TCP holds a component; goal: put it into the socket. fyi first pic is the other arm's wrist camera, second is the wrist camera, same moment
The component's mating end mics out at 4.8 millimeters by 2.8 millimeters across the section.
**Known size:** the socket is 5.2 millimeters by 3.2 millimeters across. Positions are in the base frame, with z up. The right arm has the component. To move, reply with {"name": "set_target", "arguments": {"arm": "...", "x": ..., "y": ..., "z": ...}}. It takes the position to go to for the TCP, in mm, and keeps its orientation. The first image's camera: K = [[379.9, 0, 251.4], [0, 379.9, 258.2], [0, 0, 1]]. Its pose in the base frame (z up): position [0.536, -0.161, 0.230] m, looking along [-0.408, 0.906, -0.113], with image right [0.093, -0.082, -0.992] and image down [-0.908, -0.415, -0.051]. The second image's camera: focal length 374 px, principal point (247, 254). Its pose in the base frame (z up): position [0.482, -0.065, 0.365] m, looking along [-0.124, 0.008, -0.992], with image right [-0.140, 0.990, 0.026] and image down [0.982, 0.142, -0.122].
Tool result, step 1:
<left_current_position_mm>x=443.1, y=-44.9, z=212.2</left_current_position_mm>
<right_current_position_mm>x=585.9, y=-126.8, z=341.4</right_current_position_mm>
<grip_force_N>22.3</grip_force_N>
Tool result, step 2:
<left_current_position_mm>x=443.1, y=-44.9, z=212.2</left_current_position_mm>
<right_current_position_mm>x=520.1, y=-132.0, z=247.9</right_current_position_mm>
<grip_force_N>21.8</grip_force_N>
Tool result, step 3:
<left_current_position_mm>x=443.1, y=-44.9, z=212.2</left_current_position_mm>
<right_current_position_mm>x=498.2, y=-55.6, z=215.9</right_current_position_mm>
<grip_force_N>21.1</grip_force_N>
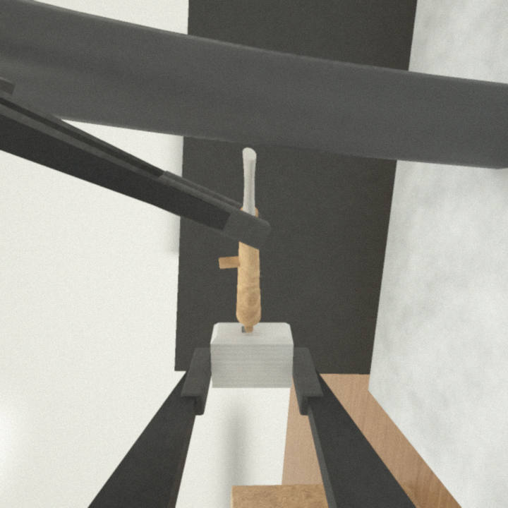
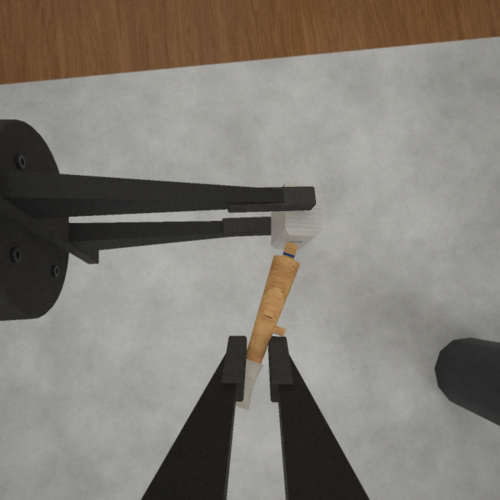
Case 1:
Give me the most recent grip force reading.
21.1 N
